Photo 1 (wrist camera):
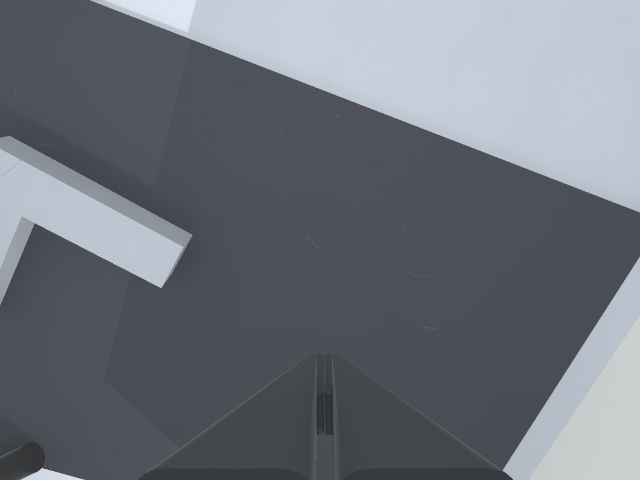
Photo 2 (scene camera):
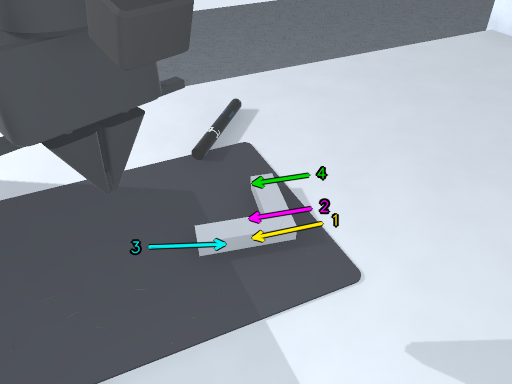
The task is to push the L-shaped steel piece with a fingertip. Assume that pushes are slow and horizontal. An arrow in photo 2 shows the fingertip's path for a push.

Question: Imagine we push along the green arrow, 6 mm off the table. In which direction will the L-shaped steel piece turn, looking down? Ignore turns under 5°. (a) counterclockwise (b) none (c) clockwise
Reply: a
